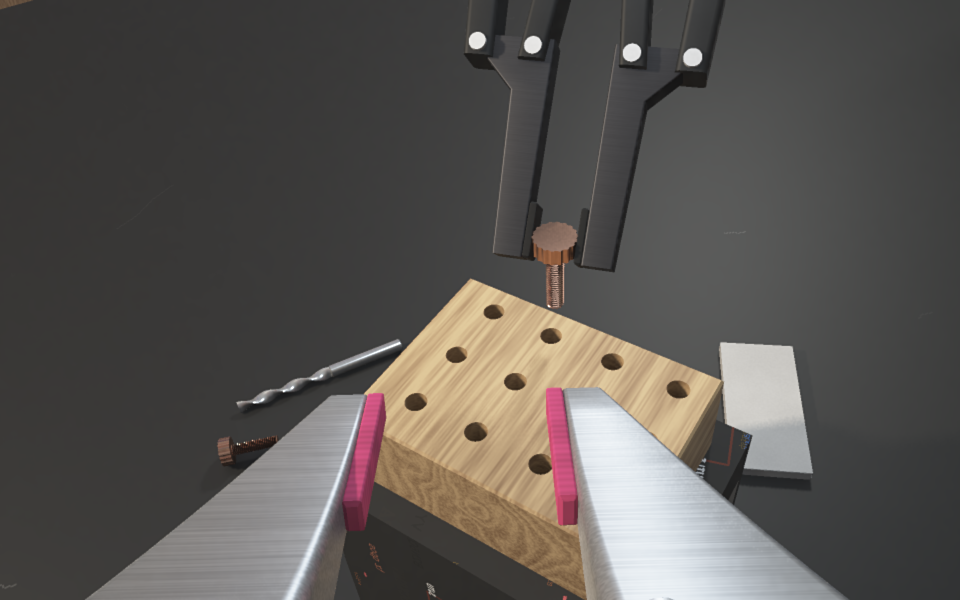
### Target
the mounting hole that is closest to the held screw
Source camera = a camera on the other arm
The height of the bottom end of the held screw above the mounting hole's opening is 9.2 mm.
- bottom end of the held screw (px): (554, 302)
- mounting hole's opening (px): (551, 335)
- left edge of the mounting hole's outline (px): (540, 335)
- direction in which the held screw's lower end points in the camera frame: [0.06, 0.71, 0.70]
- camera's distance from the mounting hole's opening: 24.1 cm
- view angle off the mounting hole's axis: 43°
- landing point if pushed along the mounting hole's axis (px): (555, 325)

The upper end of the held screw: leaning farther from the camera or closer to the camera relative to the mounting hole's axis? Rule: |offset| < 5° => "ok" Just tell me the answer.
ok

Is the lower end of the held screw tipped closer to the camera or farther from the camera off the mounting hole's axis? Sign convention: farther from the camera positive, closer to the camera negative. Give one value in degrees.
0

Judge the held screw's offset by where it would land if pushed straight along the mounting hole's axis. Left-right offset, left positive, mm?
-1.1 mm

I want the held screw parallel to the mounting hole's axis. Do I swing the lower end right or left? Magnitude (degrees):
0°

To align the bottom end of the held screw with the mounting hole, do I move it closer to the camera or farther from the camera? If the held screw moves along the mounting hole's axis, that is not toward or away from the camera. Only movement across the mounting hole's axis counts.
closer

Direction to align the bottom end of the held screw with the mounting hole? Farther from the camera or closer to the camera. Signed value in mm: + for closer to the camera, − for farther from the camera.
4.0
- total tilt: 0°
